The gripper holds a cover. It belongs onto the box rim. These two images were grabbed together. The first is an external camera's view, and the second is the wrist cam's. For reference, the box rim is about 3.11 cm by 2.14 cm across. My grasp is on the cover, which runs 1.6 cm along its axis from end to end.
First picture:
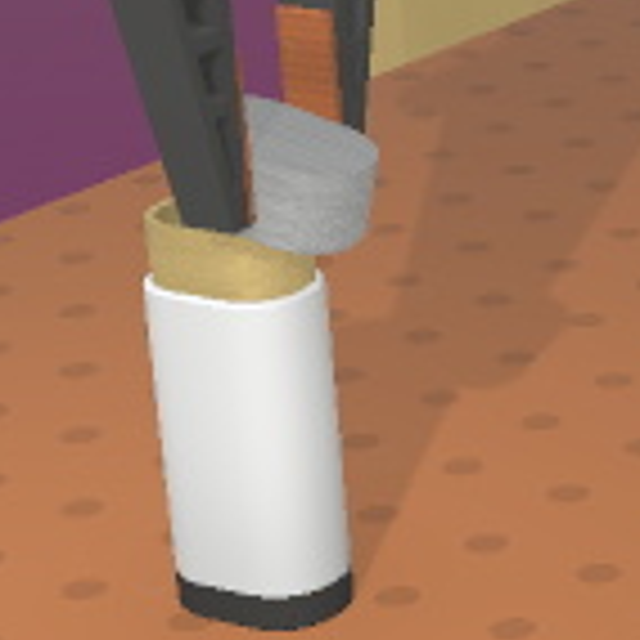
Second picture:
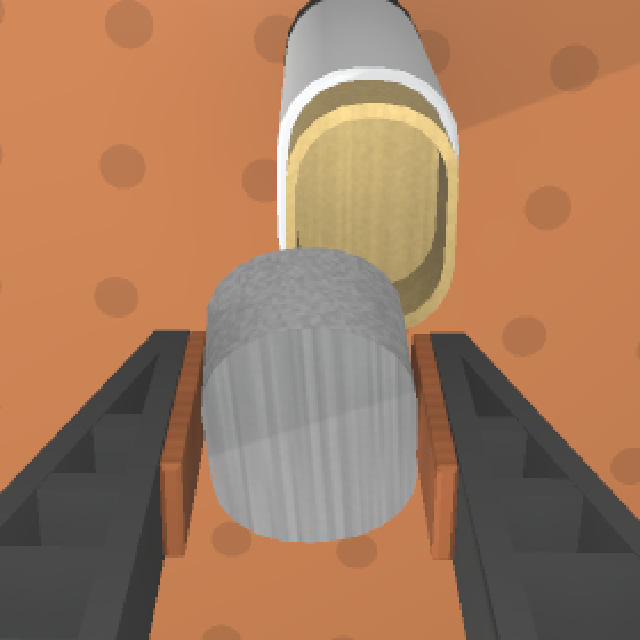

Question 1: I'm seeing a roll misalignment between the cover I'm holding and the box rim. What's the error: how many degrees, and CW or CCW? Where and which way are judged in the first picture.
4° CCW

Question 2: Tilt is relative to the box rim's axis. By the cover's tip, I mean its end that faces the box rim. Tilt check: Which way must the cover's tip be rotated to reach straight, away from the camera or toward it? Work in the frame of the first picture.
The tip must be rotated 7° toward the camera.

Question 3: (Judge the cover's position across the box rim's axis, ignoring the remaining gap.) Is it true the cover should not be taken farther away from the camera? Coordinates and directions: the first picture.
No

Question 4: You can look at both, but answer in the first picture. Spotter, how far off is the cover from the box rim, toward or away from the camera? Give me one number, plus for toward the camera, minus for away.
+16.2 mm

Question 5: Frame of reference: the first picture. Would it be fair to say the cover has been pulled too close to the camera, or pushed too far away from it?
pulled

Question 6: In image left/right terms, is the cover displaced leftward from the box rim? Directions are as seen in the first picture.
No

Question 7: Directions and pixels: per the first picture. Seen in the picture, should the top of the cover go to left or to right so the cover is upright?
left

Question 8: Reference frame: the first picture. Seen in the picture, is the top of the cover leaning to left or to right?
right

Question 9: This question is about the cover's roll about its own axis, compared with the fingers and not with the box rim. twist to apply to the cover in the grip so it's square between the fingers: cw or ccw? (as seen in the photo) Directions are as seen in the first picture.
cw

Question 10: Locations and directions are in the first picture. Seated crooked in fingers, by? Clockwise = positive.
-4°

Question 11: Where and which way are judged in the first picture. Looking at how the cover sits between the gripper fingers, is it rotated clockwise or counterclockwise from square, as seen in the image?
Counterclockwise
